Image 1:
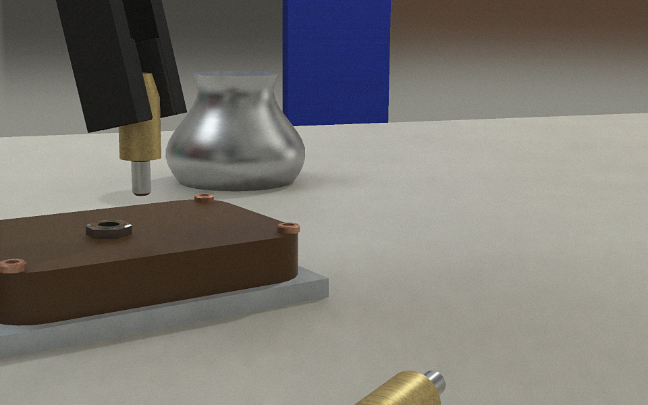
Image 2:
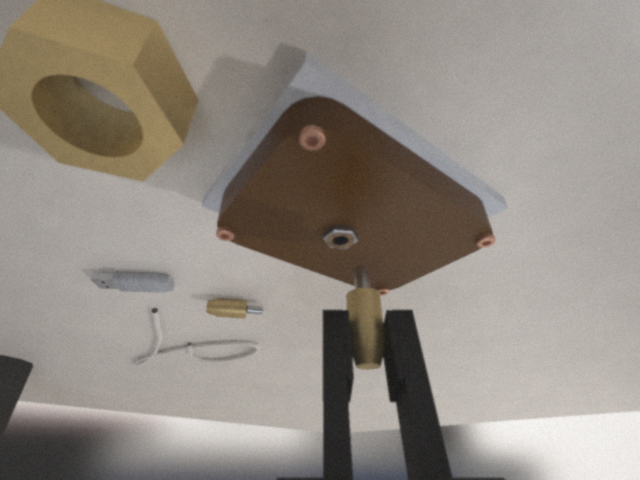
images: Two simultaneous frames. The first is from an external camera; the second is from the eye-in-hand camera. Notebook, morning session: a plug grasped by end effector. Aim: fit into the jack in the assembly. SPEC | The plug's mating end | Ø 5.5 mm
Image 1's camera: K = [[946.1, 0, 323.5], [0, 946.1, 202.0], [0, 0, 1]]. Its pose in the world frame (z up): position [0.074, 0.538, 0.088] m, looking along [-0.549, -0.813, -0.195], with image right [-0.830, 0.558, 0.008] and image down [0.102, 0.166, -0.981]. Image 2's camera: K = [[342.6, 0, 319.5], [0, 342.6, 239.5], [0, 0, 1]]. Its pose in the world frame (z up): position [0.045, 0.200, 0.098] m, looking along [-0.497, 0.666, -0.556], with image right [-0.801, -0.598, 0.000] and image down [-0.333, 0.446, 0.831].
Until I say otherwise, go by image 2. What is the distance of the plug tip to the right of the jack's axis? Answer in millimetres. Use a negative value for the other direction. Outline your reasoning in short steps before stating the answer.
Leading end at (361, 268), jack at (340, 240)
Gap along the axis ≈ 7.9 mm
Pushed straight in, it lands at (359, 250)
Its miss has a component of 18.6 px right
Scale that way ≈ 2.65 px/mm
Offset = 18.6 / 2.65 = 7.0 mm
Answer: 7.0
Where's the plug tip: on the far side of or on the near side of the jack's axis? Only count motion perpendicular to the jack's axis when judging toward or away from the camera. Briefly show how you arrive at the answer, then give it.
Image 2: leading end at (361, 268), jack at (340, 240)
Image 1: leading end at (141, 194), jack at (108, 224)
Let g be the gap along the axis, d the offset away from image 2's camera, and s the offset to the right in image 2
s ≈ 7.0 mm
In image 2 it looks 10.6 mm out along the axis: 0.83 g + 0.55 d - 0.02 s = 10.6
In image 1 it looks 9.8 mm across the axis (right is positive): 0.9 d + 0.44 s = 9.8
Solving: g = 8.0 mm, d = 7.5 mm
Answer: Far side
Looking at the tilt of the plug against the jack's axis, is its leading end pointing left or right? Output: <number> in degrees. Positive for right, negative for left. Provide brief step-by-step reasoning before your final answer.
Leading end at (361, 268)
30 mm back along its center line: (367, 348)
If it were straight, that would be at (367, 348)
The difference has a component of 0.0 px right
At about 3.09 px/mm, that's 0.0 / 3.09 = 0.0 mm
Its rear end leans asin(0.0 / 30) = 0° that way
Answer: 0
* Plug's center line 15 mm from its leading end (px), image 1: (140, 144)
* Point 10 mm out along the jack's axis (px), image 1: (107, 190)
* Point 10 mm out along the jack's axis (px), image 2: (341, 264)
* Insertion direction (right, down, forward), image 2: [0.00, -0.83, 0.56]
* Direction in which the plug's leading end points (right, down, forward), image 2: [0.00, -0.83, 0.56]
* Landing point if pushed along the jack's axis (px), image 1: (142, 220)
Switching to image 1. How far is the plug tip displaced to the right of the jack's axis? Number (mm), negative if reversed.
9.8
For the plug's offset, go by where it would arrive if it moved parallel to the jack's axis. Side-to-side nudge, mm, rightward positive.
-9.8 mm
